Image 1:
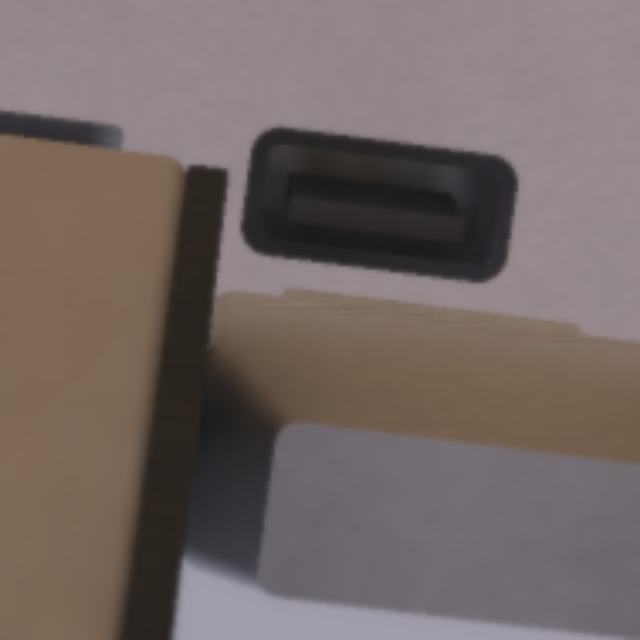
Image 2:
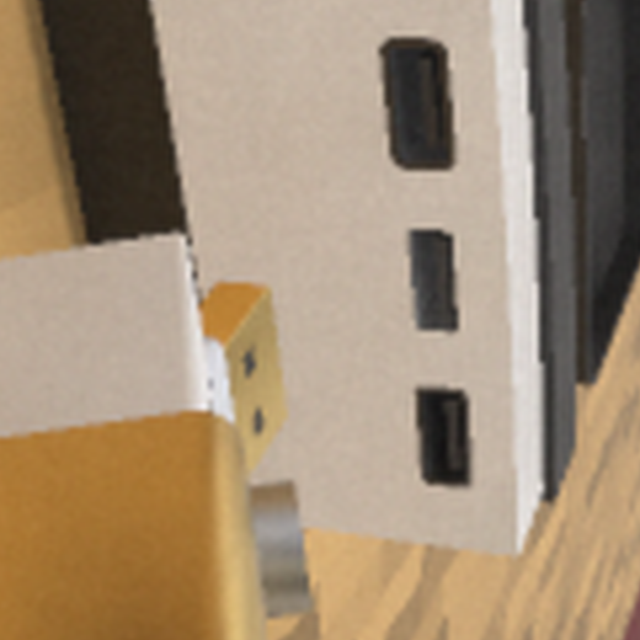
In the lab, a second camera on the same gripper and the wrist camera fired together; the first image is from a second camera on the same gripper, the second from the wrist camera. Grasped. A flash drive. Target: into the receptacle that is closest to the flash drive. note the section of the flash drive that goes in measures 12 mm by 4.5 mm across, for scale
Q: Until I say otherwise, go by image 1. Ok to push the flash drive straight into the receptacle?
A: Yes. It's lined up and straight, so guide it straight in.
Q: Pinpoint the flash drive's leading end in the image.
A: (425, 359)
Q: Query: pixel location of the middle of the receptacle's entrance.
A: (379, 205)
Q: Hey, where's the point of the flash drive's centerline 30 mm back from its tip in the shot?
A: (479, 530)
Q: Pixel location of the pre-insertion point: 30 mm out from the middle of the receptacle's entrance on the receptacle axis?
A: (405, 290)
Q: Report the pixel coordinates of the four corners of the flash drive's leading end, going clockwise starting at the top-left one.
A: (283, 285), (581, 323), (566, 433), (268, 396)
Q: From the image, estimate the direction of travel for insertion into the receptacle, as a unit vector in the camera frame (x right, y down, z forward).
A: [-0.07, -0.10, 0.99]
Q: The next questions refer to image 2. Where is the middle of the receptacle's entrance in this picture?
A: (418, 105)
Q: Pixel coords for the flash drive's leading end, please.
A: (253, 349)
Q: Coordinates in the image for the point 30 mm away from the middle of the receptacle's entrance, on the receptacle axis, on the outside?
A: (324, 244)
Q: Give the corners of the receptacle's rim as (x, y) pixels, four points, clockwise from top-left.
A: (388, 46), (438, 47), (448, 163), (399, 161)
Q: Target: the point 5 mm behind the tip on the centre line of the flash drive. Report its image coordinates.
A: (229, 384)
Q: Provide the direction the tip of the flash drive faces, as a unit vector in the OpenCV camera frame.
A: [0.43, -0.53, 0.73]
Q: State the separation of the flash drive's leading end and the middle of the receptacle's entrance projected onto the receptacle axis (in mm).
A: 47.1 mm
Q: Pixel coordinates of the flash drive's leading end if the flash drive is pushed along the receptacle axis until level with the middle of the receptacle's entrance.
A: (419, 105)
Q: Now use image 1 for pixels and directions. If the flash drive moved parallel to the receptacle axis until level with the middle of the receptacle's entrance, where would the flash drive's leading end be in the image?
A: (379, 207)
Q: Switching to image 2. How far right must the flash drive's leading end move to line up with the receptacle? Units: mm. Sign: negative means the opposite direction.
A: -0.1
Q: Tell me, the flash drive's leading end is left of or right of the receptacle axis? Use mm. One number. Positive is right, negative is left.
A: 0.1
